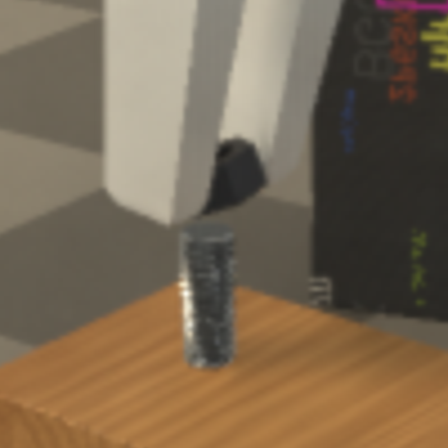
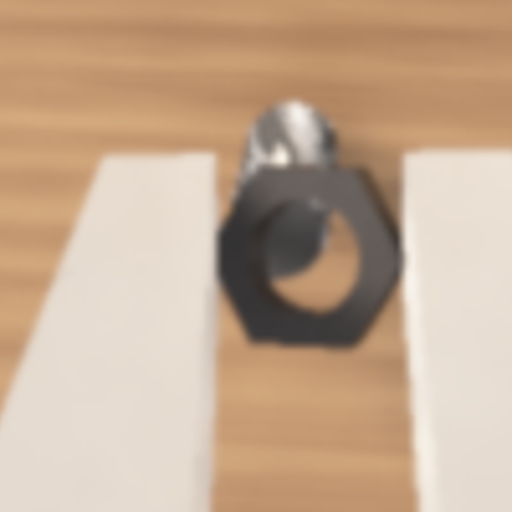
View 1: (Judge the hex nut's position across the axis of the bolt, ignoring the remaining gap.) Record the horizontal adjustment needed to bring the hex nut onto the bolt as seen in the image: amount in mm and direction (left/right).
1.6 mm left
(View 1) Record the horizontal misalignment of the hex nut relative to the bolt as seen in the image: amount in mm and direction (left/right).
1.6 mm right
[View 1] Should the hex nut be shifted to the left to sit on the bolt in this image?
Yes
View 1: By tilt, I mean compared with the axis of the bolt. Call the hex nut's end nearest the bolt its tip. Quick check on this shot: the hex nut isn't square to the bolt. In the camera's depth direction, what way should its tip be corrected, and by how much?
Away from the camera, 5°
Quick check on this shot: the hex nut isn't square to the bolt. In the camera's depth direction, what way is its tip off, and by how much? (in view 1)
Toward the camera, 5°
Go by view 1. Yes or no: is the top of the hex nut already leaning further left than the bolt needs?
yes
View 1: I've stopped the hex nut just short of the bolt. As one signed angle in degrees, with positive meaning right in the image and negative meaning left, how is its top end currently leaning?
-17°
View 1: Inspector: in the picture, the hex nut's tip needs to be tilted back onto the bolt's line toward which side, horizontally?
Left
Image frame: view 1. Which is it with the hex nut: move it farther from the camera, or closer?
Move it closer to the camera, 1.9 mm.
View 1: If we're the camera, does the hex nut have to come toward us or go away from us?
toward us
